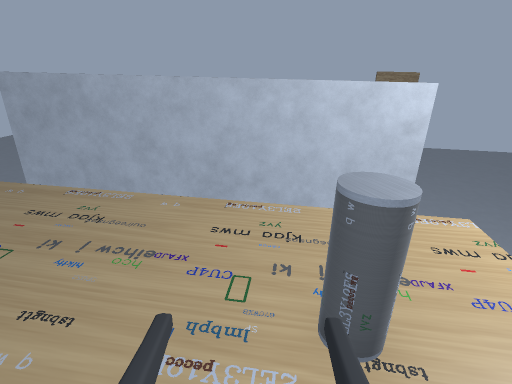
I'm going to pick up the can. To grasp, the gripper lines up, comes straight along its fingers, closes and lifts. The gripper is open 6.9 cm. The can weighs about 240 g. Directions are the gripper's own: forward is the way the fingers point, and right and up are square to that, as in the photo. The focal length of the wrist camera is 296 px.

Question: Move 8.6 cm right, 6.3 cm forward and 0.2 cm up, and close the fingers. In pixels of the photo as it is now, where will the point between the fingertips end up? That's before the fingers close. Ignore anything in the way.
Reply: (384, 246)

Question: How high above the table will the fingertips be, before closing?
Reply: 9.9 cm

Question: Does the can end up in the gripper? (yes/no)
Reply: no

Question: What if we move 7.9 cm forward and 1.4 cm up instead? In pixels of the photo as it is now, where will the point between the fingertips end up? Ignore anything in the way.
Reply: (252, 216)

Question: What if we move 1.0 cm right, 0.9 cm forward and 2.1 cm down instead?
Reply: (268, 340)

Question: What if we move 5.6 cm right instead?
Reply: (371, 325)

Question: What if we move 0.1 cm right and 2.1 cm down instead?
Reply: (250, 356)
